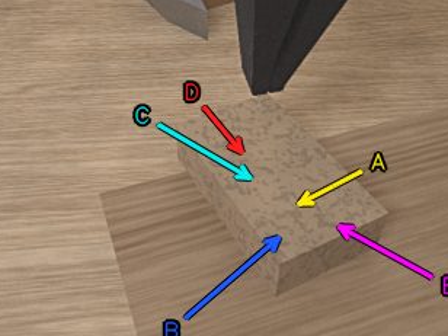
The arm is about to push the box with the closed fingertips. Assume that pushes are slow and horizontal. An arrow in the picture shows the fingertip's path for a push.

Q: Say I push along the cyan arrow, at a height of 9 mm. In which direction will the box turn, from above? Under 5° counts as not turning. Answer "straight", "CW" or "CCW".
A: straight
